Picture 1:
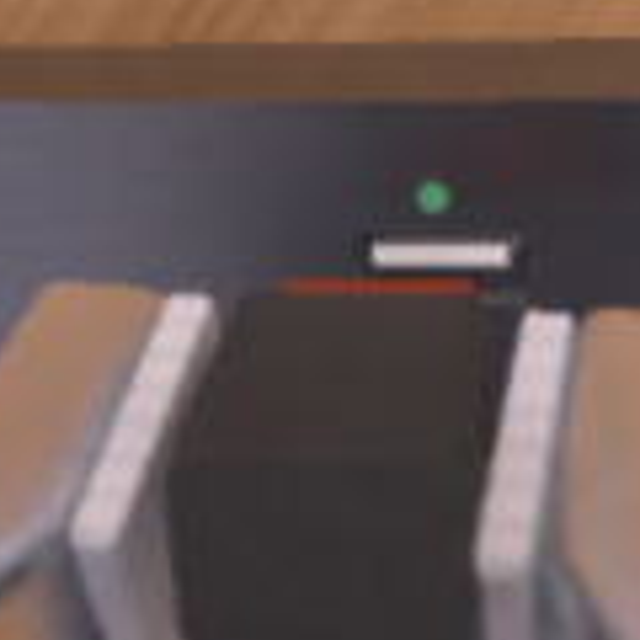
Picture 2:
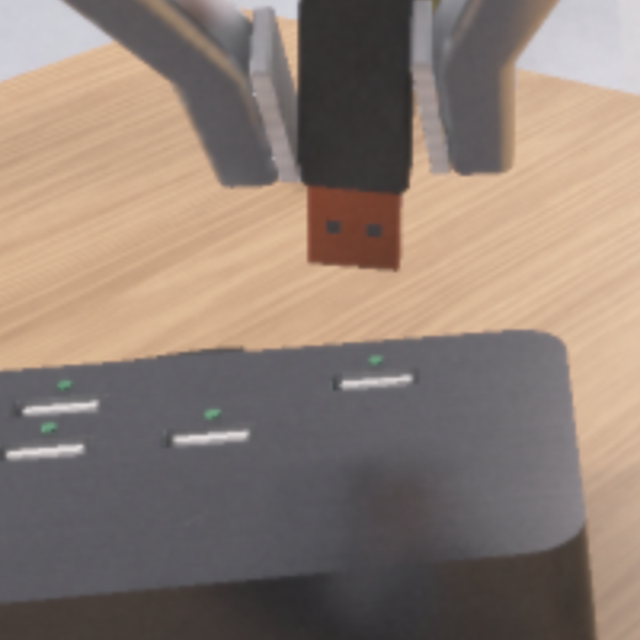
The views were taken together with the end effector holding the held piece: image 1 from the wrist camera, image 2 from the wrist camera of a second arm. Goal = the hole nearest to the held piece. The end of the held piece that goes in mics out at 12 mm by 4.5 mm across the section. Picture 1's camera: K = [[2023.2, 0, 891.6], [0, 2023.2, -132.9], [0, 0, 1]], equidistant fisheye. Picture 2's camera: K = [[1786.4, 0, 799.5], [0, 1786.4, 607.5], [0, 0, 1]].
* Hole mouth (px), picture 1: (438, 270)
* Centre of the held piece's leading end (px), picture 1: (377, 315)
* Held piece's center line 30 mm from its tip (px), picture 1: (335, 487)
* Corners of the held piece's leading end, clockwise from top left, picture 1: (279, 279), (473, 280), (475, 350), (283, 349)
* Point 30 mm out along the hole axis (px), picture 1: (332, 406)
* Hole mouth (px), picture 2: (375, 379)
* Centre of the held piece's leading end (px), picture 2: (354, 261)
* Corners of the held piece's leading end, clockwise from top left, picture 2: (311, 250), (401, 258), (398, 272), (307, 264)
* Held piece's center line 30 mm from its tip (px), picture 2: (357, 42)
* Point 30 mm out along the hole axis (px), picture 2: (341, 175)
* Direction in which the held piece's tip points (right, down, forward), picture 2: [-0.15, 0.82, 0.56]
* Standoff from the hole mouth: 17 mm
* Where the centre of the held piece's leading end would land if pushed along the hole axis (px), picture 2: (373, 373)
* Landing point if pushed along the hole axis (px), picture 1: (434, 247)
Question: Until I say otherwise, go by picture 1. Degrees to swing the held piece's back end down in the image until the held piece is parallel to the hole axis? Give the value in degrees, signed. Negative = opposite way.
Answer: 0
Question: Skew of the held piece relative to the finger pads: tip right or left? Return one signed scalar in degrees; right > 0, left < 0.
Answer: -9
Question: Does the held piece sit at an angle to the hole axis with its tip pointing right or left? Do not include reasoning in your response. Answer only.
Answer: Left
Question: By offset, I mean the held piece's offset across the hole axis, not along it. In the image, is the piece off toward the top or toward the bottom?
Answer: Top
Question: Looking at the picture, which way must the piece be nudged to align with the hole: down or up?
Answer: Down
